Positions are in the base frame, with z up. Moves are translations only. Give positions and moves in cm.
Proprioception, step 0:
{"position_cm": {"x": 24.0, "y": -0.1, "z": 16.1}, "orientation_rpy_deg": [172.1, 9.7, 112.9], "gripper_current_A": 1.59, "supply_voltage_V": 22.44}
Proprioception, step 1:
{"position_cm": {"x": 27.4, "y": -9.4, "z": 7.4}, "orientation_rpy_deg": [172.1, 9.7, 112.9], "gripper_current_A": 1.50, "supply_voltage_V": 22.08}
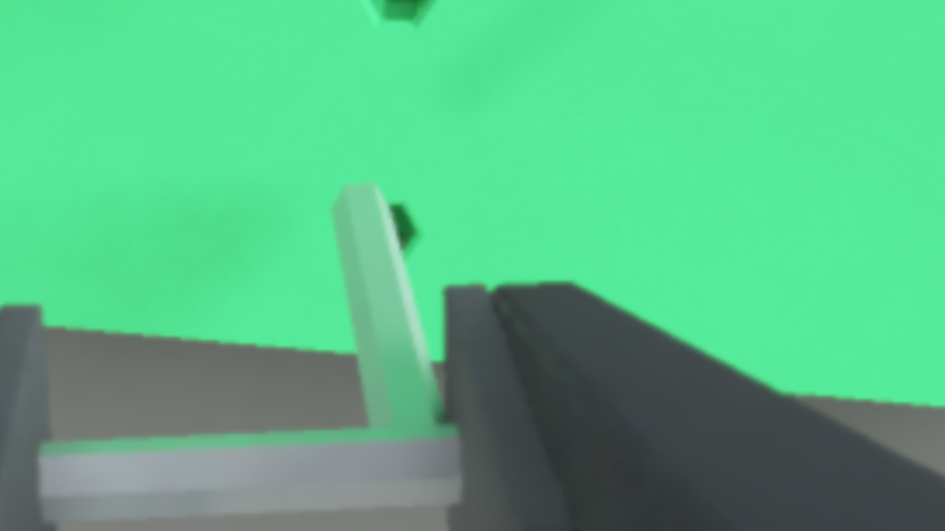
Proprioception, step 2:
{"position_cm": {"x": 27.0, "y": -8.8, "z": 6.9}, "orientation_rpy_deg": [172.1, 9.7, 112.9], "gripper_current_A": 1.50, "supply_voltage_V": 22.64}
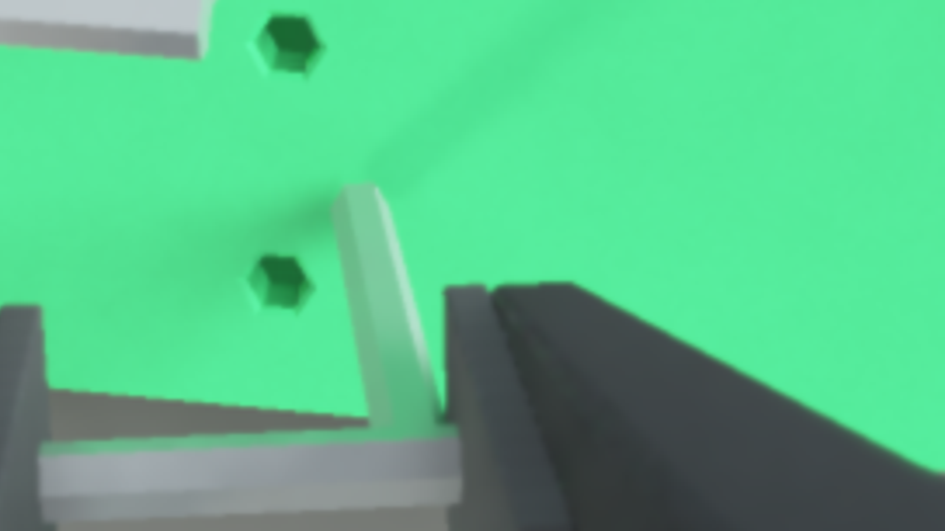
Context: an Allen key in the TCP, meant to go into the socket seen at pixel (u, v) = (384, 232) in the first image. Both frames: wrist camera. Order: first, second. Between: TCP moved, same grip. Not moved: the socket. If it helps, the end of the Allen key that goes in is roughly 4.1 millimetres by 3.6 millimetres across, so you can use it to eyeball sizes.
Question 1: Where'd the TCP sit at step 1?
{"x": 27.4, "y": -9.4, "z": 7.4}
